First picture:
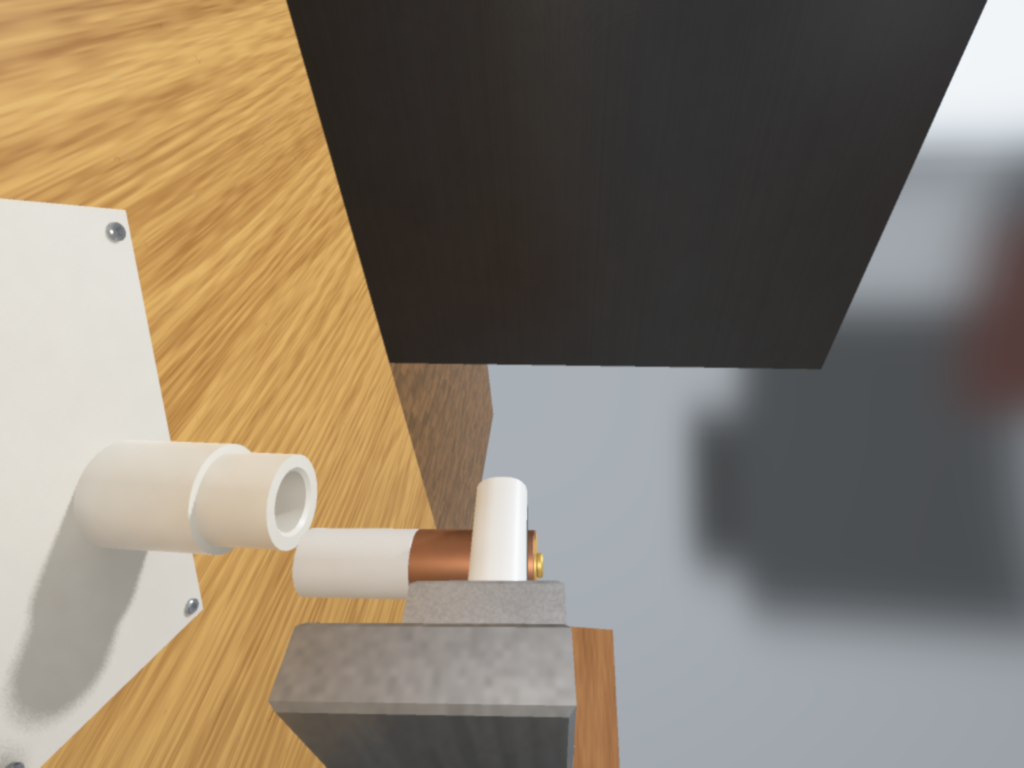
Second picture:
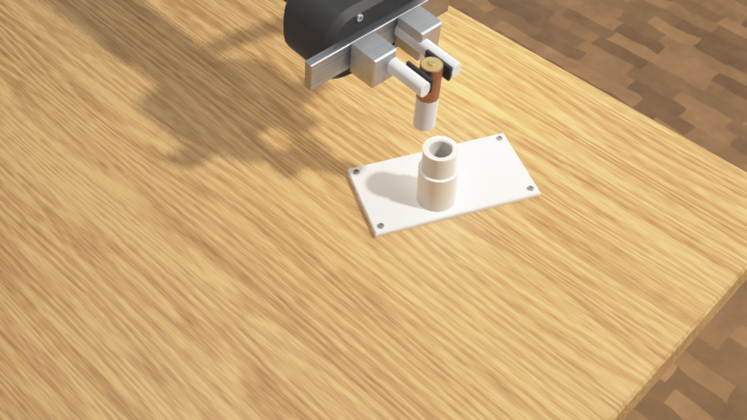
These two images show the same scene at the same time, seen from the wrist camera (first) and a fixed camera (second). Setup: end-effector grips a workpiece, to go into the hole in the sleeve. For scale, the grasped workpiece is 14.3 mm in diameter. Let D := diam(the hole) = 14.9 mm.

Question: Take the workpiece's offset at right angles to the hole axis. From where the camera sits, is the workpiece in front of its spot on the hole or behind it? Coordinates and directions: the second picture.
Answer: behind
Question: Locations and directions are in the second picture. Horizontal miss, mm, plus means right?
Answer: -11.9 mm
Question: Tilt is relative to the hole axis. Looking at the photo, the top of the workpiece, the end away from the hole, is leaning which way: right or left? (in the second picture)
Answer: right
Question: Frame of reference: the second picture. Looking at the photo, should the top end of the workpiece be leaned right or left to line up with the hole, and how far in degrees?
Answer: Left, 3°
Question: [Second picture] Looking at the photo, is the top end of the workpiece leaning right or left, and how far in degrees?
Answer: Right, 3°
